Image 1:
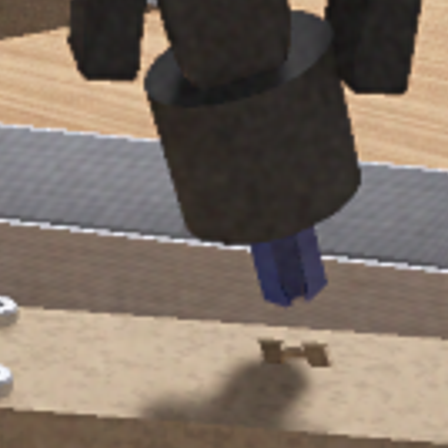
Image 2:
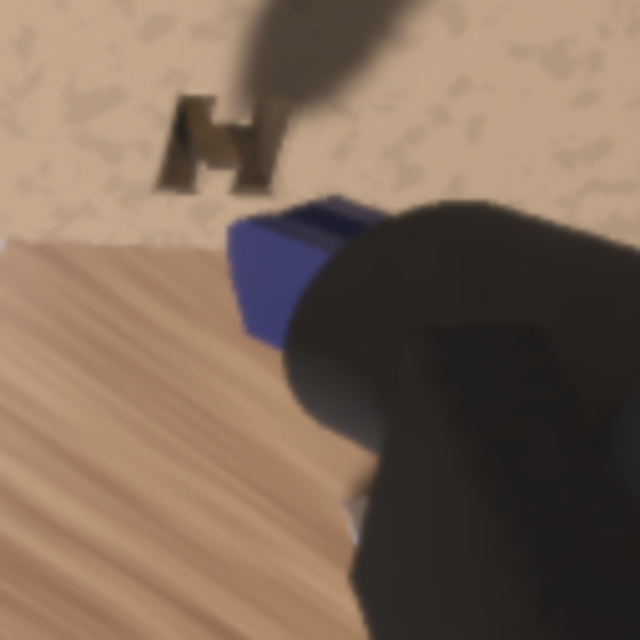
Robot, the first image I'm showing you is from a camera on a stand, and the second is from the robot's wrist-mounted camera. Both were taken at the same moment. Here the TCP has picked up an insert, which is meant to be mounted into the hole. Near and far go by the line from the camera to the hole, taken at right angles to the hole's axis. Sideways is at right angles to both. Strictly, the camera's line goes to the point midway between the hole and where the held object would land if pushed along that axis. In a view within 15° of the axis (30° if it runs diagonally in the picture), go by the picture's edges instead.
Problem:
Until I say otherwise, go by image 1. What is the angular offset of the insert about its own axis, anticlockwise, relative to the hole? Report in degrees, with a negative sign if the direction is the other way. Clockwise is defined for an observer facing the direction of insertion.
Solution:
+5
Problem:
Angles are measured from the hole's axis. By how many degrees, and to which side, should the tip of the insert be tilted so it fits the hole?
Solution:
15° to the left
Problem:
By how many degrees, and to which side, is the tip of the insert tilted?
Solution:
15° to the right
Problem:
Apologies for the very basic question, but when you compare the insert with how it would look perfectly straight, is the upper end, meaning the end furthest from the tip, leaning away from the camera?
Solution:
No
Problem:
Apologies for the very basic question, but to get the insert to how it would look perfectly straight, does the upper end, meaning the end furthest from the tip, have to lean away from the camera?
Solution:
Yes
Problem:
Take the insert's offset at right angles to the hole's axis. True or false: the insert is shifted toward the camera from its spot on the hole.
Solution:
False
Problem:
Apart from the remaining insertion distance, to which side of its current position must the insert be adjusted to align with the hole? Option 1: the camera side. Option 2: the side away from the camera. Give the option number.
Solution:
1
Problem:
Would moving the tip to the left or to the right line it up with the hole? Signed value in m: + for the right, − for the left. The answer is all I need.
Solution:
+0.0010
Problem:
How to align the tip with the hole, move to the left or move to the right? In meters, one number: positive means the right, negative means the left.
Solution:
+0.0010
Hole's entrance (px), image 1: (295, 352)
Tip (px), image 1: (295, 294)
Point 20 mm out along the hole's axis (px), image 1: (319, 195)
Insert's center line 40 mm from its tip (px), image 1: (233, 46)
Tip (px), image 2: (247, 245)
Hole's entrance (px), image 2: (227, 146)
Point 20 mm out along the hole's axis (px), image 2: (307, 361)
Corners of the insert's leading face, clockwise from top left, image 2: (225, 227), (266, 217), (269, 264), (228, 274)
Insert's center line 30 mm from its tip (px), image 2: (610, 394)
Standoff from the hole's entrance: 0.0064 m
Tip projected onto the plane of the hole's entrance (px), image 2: (224, 182)
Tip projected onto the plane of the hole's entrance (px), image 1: (288, 343)
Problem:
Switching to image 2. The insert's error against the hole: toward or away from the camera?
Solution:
Away
